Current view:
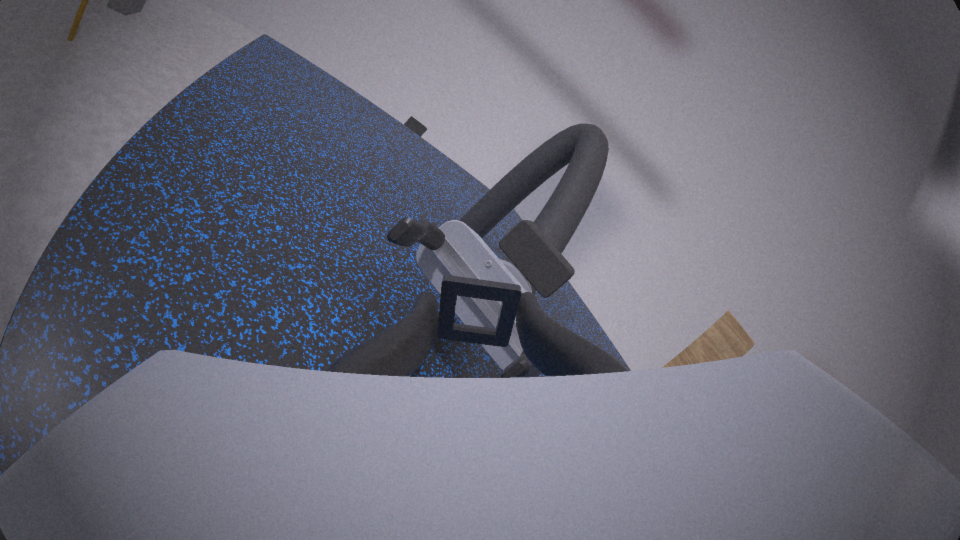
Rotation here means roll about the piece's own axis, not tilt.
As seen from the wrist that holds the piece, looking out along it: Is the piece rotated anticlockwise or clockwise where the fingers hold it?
Clockwise
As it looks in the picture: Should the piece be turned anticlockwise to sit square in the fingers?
Yes
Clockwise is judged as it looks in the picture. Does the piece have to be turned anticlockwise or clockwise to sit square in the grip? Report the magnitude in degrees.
7° anticlockwise
